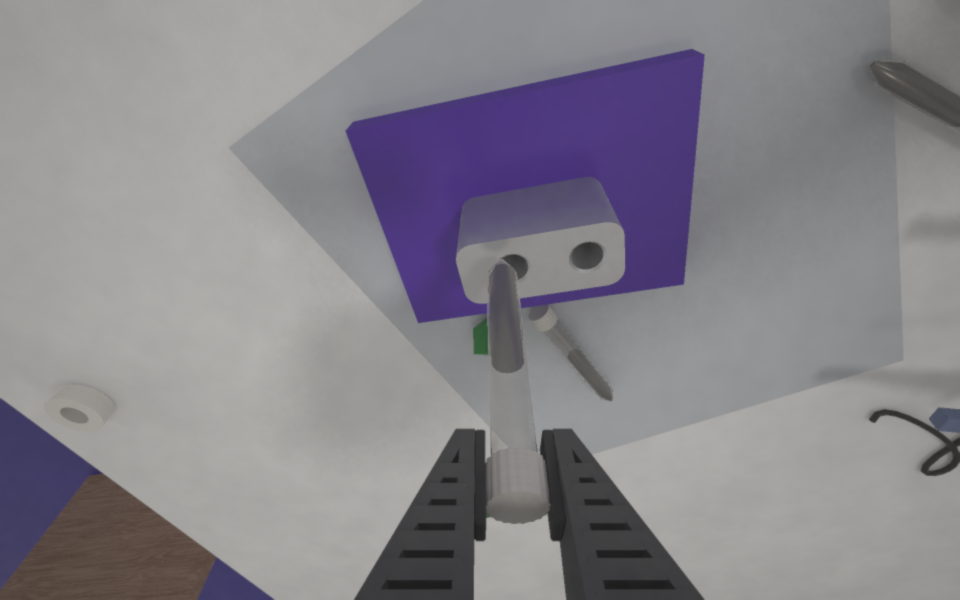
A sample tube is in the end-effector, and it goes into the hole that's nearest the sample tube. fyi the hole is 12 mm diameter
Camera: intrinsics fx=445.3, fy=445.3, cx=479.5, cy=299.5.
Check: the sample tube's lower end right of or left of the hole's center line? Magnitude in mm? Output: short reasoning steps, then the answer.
Tip at [500, 261], hole at [512, 269]
Gap along the axis ≈ 7.3 mm
Pushed straight in, it lands at [500, 251]
Its miss has a component of 11.2 px left
Scale that way ≈ 2.67 px/mm
Offset = 11.2 / 2.67 = 4.2 mm
Final answer: 4.2 mm left
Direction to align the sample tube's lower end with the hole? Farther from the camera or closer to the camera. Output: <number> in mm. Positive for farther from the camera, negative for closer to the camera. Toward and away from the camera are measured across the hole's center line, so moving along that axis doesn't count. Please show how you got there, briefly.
Tip at [500, 261], hole at [512, 269]
Gap along the axis ≈ 7.3 mm
Pushed straight in, it lands at [500, 251]
Its miss has a component of 18.8 px closer to the camera
Scale that way ≈ 2.26 px/mm
Offset = 18.8 / 2.26 = 8.3 mm
Final answer: 8.3
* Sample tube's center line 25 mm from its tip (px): [503, 305]
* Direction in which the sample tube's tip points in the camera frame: [0.00, -0.61, 0.79]
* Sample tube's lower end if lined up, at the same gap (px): [513, 280]
